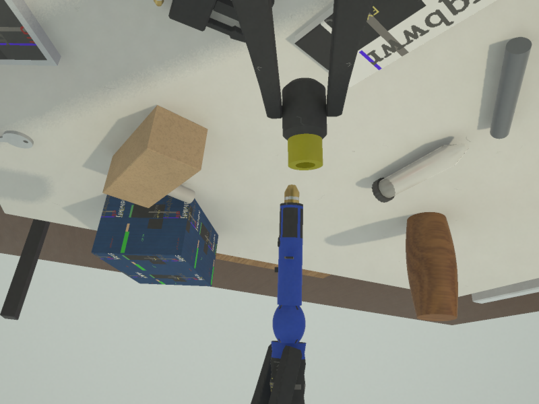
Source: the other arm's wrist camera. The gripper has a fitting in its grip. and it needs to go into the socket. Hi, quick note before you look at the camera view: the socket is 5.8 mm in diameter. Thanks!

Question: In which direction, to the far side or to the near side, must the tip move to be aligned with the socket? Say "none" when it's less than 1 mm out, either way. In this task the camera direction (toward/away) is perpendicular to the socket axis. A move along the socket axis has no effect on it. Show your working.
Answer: Tip at (292, 185), socket at (305, 165)
Gap along the axis ≈ 0.2 mm
Pushed straight in, it lands at (292, 184)
Its miss has a component of 19.2 px to the far side
Scale that way ≈ 0.86 px/mm
Offset = 19.2 / 0.86 = 22.3 mm
=> near side
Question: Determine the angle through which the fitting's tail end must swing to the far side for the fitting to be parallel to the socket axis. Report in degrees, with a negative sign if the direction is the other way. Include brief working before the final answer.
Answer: If it were straight, the fitting would be seen about 75° from end-on
It's seen about 76° from end-on
Its tail end leans 76 - 75 = 1° to the far side, so its tip points to the near side
=> -1
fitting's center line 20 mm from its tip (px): (290, 243)
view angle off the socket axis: 73°
